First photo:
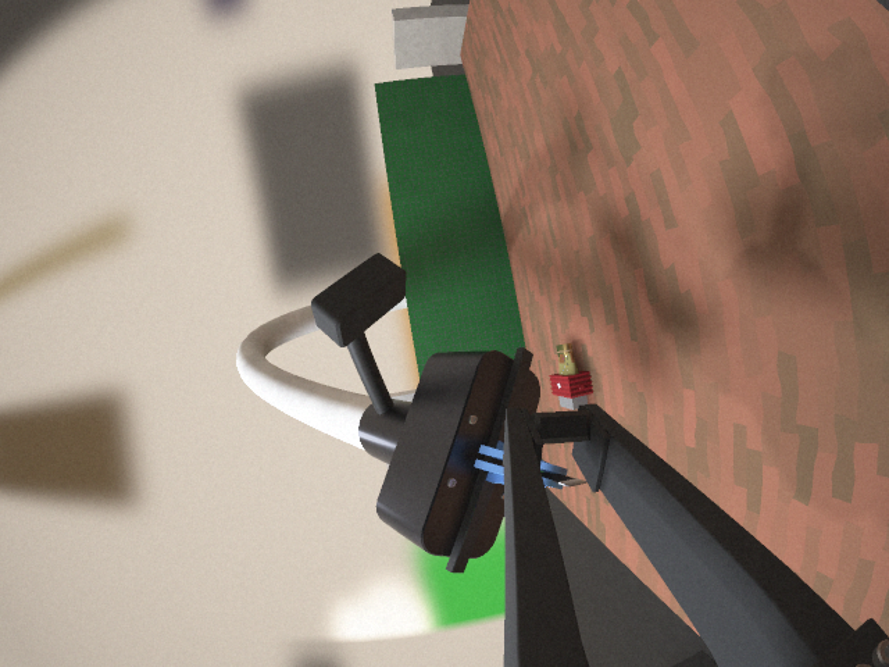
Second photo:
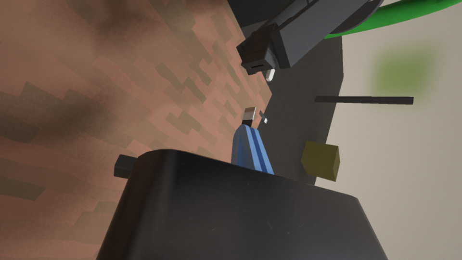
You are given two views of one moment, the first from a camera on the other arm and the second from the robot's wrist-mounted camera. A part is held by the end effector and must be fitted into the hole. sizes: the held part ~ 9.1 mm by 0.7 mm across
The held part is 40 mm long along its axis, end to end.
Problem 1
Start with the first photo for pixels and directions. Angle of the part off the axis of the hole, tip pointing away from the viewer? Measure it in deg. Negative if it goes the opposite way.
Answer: 9
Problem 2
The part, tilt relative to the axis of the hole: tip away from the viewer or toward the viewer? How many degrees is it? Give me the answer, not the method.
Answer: 9° away
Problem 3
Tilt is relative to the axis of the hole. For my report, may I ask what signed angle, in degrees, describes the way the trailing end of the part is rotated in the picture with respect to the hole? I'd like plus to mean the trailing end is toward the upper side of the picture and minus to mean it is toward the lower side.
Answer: +2°
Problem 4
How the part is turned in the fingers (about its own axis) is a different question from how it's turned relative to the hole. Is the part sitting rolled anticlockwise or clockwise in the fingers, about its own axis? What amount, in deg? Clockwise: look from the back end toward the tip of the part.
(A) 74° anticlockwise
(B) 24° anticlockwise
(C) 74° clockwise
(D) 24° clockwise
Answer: D
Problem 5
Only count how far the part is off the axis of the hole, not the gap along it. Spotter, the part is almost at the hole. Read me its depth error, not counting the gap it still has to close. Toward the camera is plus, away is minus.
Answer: -22.1 mm
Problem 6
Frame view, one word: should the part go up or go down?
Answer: up
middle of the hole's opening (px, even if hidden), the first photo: [544, 429]
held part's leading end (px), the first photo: [578, 484]
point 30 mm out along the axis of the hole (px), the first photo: [527, 432]
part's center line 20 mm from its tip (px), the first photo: [557, 477]
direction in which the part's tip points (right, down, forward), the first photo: [0.15, -0.21, -0.96]
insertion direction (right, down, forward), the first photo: [0.00, -0.28, -0.96]
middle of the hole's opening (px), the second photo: [256, 66]
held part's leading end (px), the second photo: [250, 107]
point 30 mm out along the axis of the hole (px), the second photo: [241, 114]
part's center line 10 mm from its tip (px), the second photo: [247, 119]
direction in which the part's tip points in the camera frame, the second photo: [0.26, -0.92, 0.29]
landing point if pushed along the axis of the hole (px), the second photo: [256, 87]
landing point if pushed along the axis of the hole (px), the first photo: [592, 488]
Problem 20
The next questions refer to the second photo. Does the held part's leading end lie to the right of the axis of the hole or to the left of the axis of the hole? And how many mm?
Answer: 4.4 mm right
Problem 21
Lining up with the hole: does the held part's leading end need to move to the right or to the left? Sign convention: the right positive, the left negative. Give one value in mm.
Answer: -4.4
